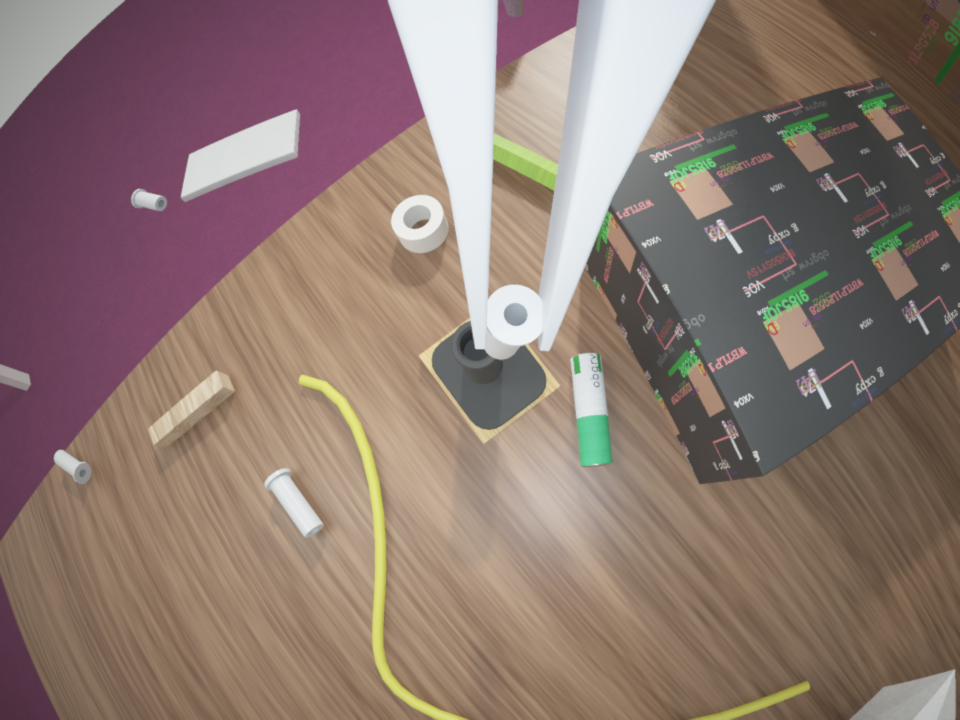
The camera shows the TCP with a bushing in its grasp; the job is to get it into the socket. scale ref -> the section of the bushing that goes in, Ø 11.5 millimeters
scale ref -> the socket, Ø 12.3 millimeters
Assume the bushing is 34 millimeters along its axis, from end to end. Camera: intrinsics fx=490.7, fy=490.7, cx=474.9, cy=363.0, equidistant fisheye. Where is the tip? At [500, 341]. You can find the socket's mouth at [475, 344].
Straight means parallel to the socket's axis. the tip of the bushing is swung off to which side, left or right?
left
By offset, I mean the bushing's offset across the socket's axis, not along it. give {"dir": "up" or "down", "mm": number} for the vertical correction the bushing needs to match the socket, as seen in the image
{"dir": "up", "mm": 4.4}
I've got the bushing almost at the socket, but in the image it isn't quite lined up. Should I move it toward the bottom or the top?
top
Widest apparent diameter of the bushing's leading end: 36 px
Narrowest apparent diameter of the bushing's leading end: 35 px
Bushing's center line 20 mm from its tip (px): [508, 327]
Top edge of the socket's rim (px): [475, 328]
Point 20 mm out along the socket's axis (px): [471, 332]
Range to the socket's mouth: 18.2 cm
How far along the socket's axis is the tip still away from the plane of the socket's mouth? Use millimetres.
Can't tell exactly from nearly end-on: roughly 13 to 32 mm. A look from the side would settle it.
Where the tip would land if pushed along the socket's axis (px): [502, 355]
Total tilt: 7°
